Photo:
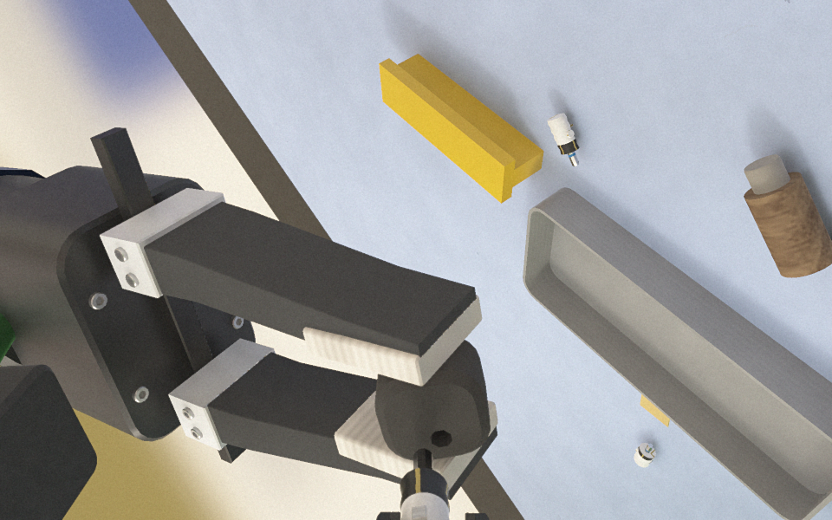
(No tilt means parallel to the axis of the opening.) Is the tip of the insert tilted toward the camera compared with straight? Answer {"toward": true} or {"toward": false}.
{"toward": true}

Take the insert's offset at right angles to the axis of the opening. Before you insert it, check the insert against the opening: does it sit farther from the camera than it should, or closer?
Farther

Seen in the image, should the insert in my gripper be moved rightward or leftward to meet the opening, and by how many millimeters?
Rightward, 4 mm

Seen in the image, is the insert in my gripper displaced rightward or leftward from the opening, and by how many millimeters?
Leftward, 4 mm

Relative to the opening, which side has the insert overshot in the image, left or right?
Left

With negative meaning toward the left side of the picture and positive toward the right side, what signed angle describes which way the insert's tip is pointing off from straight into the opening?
-2°

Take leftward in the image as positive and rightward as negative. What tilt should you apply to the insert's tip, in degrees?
-2°
